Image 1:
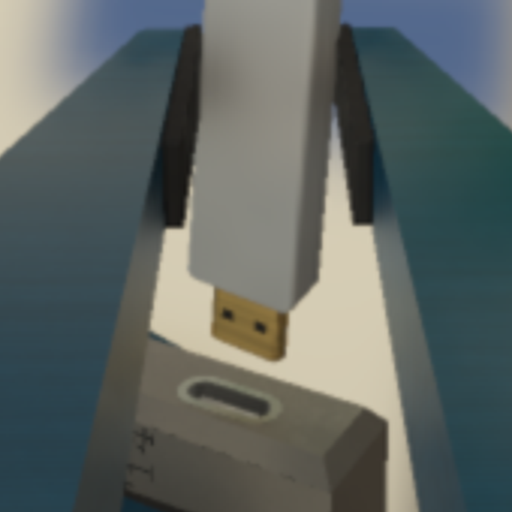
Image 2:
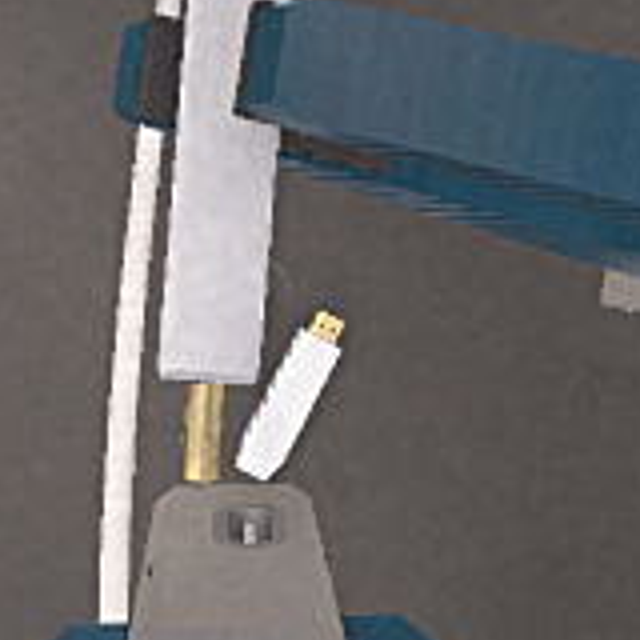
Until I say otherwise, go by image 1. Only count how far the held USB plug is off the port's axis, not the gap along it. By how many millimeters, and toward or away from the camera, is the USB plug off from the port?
3 mm away from the camera.
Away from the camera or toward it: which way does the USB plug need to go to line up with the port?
toward
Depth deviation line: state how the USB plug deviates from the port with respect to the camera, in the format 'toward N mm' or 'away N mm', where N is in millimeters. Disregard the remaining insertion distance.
away 3 mm
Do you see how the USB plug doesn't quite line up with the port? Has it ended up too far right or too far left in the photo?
It's ended up too far right.
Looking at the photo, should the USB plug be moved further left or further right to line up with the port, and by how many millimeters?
Further left, 2 mm
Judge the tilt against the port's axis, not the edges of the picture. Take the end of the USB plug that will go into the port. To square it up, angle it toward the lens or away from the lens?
Toward the lens
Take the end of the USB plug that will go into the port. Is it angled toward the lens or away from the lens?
Away from the lens
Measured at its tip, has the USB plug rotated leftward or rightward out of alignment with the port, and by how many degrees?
Leftward, 2.4°
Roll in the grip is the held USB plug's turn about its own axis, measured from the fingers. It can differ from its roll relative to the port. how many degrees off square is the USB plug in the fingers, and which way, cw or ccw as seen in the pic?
28.8° cw
